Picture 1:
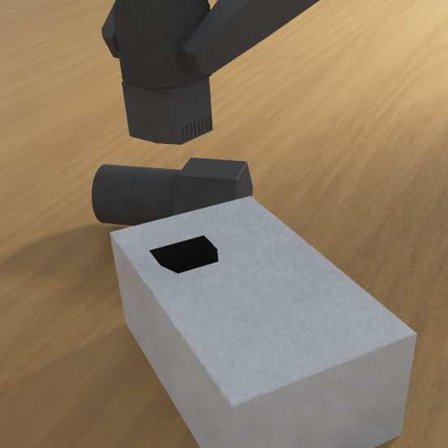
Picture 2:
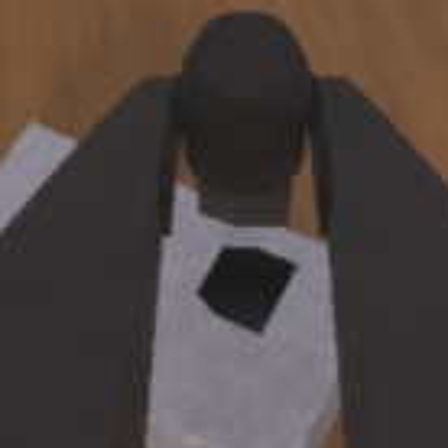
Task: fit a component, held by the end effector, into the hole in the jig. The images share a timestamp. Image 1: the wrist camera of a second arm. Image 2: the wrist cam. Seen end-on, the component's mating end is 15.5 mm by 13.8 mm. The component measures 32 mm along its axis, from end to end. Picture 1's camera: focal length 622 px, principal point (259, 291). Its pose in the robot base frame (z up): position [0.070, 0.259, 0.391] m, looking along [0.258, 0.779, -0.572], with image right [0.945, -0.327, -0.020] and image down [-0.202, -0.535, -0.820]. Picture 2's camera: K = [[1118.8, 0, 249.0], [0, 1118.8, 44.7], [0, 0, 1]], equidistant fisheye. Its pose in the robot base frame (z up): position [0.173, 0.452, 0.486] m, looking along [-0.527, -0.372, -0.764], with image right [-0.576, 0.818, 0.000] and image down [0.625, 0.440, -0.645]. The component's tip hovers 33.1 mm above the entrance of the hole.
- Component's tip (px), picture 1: (175, 132)
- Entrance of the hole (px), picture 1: (187, 254)
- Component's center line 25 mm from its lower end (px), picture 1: (162, 15)
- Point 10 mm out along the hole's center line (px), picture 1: (183, 220)
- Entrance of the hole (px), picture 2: (244, 284)
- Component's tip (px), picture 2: (243, 185)
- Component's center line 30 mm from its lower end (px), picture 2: (246, 64)
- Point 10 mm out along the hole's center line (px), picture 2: (244, 257)
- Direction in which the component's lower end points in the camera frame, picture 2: [-0.02, 0.64, 0.77]
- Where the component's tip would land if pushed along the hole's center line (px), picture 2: (244, 284)
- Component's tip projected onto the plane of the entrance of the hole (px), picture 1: (187, 254)
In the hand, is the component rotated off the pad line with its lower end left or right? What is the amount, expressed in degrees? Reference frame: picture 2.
Left, 1°
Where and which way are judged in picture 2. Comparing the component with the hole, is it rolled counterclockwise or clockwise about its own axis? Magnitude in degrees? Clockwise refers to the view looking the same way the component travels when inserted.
Counterclockwise, 26°
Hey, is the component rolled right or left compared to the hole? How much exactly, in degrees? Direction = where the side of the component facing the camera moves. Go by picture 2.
Right, 26°
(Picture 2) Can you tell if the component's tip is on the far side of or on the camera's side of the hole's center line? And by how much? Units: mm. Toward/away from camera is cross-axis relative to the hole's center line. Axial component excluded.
0 mm
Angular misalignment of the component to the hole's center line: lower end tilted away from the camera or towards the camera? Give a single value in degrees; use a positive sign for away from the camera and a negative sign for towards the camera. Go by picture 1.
-1
